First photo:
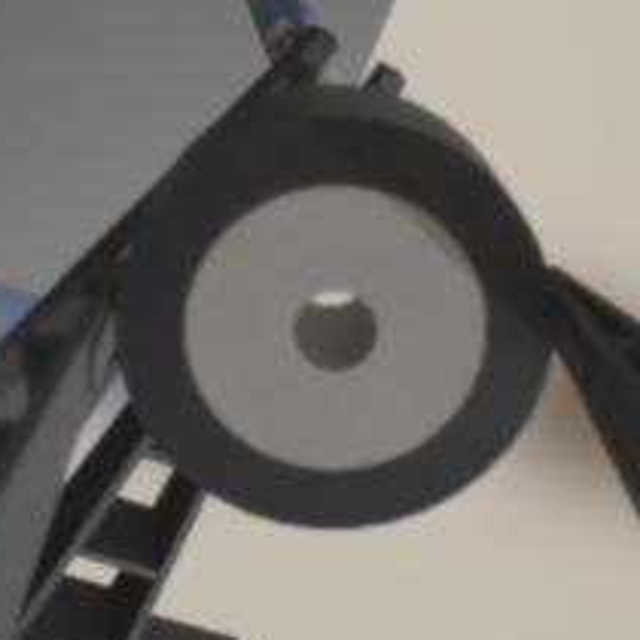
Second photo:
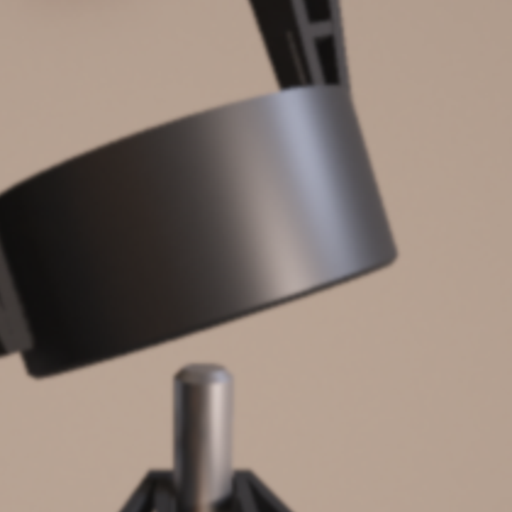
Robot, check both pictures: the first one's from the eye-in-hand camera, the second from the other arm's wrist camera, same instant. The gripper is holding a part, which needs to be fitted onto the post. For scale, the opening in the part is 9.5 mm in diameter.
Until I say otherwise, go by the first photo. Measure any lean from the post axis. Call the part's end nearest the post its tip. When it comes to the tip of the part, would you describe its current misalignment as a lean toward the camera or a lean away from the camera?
Away
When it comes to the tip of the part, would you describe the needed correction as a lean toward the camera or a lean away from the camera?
Toward
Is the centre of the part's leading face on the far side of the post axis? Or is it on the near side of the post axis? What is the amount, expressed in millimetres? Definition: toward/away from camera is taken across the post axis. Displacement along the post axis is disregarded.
6.2 mm to the far side
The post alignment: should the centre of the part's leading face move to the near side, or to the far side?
Near side
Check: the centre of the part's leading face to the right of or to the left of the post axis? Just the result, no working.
Left
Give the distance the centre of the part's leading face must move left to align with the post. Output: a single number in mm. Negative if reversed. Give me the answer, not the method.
-7.4
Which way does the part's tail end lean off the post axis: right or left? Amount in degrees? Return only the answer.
4 deg left
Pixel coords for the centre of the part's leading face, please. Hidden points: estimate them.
(329, 270)
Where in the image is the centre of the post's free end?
(354, 178)
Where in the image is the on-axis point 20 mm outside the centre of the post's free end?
(392, 266)
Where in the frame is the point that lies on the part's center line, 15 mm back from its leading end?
(333, 312)
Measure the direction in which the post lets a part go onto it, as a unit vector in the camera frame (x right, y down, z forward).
[-0.19, -0.50, 0.84]
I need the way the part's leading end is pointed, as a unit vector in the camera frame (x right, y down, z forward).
[0.00, -0.23, 0.97]
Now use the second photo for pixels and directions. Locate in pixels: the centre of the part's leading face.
(211, 321)
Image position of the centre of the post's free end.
(204, 367)
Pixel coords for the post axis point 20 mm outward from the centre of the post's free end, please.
(206, 224)
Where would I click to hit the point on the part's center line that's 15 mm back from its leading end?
(176, 209)
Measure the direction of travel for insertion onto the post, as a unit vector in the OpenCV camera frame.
[0.00, 0.97, 0.26]
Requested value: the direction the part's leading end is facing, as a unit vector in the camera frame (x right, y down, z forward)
[0.31, 0.95, 0.09]
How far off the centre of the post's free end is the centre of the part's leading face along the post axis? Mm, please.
8.5 mm
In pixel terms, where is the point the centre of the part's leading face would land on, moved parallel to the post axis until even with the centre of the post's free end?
(210, 384)
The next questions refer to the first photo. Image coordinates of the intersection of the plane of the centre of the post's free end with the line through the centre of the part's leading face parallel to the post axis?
(316, 234)
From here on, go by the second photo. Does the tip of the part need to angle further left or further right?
Further left
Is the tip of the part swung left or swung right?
It's swung right.
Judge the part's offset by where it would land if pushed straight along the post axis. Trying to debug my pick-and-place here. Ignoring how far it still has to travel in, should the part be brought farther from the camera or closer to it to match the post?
Farther
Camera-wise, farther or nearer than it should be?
Nearer
